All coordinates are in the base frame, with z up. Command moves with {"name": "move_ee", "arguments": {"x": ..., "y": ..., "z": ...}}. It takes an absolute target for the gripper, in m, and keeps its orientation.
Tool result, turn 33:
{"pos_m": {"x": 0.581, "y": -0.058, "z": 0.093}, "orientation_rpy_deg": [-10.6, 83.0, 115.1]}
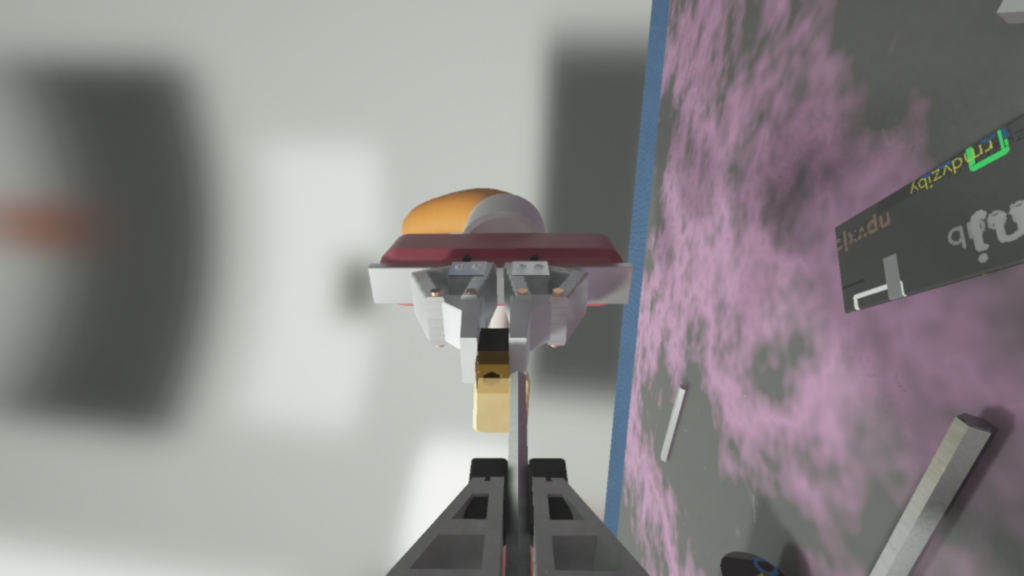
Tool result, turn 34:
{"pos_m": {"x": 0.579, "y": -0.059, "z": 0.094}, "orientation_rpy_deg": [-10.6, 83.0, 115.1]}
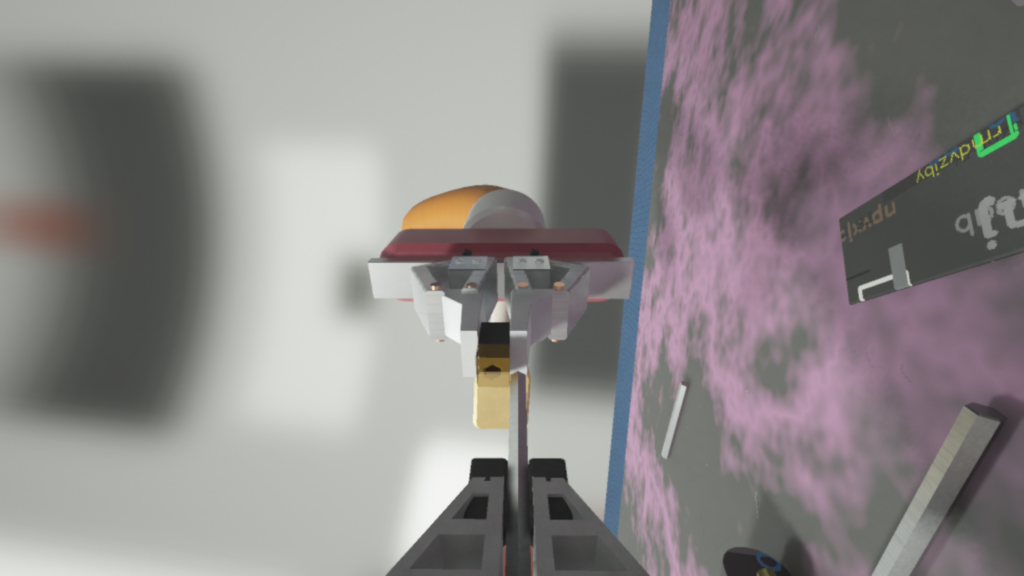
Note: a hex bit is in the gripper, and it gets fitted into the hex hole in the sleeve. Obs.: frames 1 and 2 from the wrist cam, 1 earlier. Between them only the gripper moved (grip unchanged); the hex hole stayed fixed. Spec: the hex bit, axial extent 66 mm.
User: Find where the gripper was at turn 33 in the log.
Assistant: {"x": 0.581, "y": -0.058, "z": 0.093}

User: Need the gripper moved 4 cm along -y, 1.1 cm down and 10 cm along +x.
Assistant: {"name": "move_ee", "arguments": {"x": 0.679, "y": -0.099, "z": 0.083}}

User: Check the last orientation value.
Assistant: [-10.6, 83.0, 115.1]
